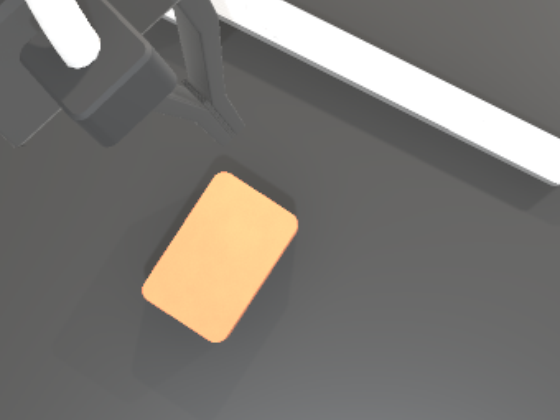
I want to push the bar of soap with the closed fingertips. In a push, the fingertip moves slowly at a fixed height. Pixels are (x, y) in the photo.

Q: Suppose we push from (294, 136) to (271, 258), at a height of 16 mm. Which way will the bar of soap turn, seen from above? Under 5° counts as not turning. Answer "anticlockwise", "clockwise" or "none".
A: clockwise
